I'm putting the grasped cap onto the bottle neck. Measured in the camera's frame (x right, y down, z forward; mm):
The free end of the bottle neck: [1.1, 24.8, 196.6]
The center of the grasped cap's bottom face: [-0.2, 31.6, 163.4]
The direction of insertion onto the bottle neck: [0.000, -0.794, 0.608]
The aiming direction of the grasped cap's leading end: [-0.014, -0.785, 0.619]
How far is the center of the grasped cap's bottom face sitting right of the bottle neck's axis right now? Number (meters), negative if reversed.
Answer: -0.0012

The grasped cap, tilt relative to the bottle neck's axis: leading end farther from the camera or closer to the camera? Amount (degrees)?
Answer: farther, 1°

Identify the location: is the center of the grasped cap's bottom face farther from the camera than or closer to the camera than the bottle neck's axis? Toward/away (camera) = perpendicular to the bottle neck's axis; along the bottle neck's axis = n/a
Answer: closer

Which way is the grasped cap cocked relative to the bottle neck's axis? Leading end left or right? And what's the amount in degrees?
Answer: left, 1°
